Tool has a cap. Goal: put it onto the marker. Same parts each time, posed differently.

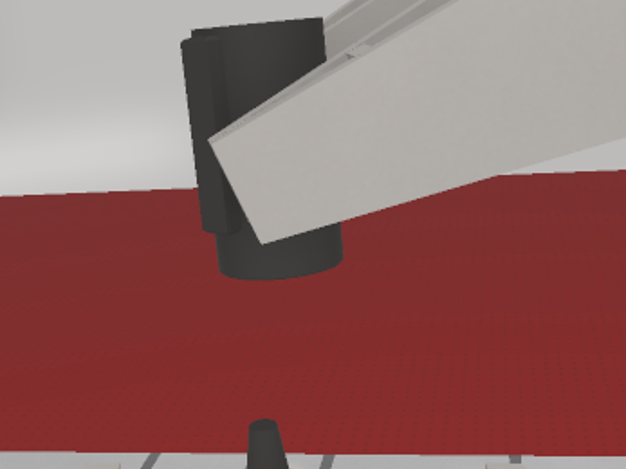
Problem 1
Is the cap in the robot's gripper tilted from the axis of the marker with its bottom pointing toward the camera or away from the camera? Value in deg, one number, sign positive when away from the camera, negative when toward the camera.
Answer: -4
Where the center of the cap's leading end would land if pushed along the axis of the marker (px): [296, 420]
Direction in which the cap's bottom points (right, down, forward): [0.09, 0.97, 0.24]

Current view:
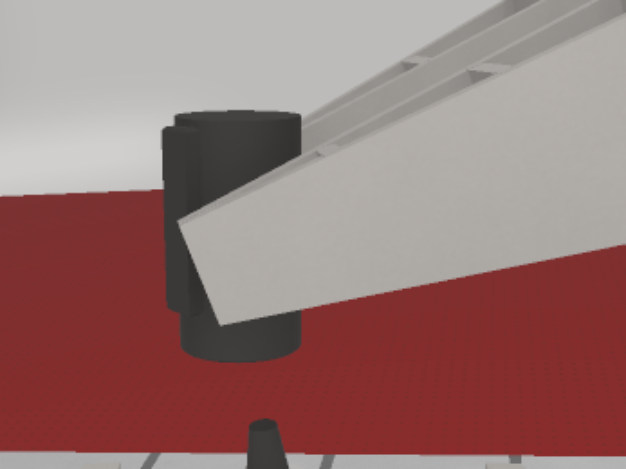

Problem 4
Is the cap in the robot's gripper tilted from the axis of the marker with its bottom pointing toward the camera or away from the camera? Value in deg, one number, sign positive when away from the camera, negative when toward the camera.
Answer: -4
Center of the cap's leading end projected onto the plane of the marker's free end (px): [249, 419]
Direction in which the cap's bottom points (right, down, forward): [0.00, 0.97, 0.22]

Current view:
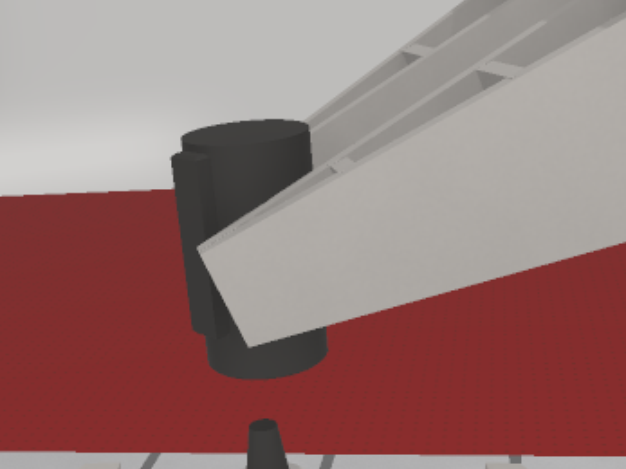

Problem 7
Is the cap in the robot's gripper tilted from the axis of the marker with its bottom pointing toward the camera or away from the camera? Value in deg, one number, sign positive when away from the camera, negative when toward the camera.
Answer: 1
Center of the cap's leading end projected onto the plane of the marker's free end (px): [274, 416]
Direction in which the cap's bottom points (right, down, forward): [0.08, 0.95, 0.31]

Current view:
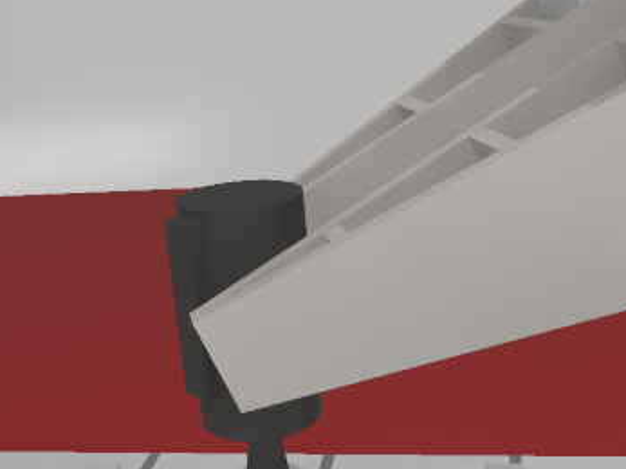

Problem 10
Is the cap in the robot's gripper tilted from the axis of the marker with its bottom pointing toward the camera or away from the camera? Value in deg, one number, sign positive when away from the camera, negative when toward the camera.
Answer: 0
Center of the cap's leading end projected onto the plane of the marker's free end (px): [262, 425]
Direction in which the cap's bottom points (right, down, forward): [0.08, 0.95, 0.30]

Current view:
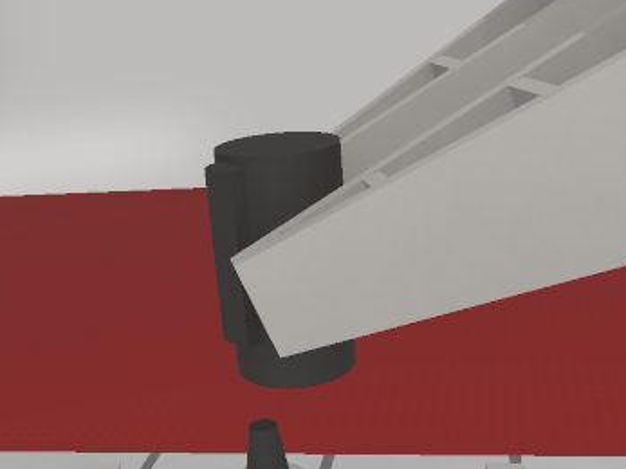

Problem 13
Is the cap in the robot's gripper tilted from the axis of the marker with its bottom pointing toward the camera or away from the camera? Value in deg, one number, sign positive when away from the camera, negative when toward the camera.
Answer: 0
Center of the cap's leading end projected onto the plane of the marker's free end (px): [301, 410]
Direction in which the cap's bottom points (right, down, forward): [0.08, 0.95, 0.30]

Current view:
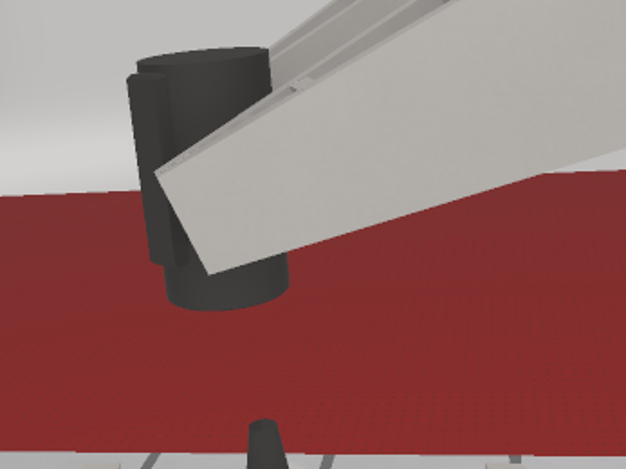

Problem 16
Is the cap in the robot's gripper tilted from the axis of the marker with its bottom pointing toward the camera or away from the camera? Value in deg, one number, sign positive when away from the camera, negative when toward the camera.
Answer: 0
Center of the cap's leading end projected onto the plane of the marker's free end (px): [243, 421]
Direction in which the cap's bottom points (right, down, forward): [0.08, 0.95, 0.30]

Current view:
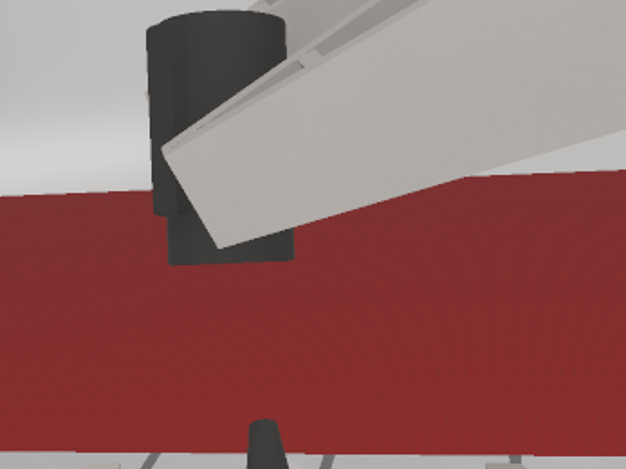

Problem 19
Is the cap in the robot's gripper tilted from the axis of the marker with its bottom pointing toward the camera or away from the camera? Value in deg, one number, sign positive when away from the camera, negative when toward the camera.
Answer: -17
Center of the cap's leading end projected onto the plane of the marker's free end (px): [249, 426]
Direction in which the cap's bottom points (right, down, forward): [0.04, 1.00, 0.01]

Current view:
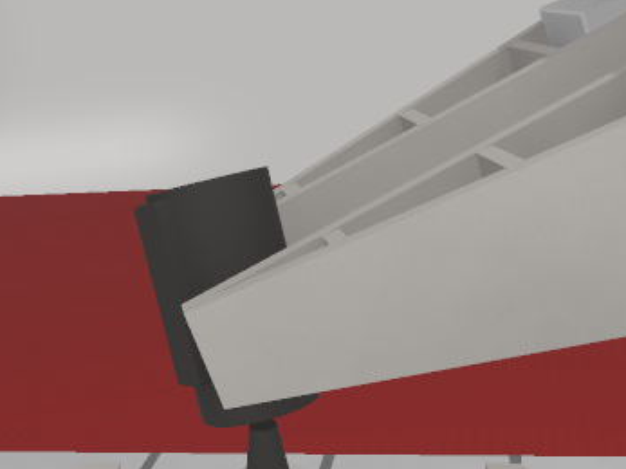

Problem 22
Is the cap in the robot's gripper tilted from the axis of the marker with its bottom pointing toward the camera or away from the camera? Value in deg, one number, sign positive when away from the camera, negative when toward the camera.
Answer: -11
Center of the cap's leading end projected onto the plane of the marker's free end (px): [264, 431]
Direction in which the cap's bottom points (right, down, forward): [0.23, 0.97, 0.12]
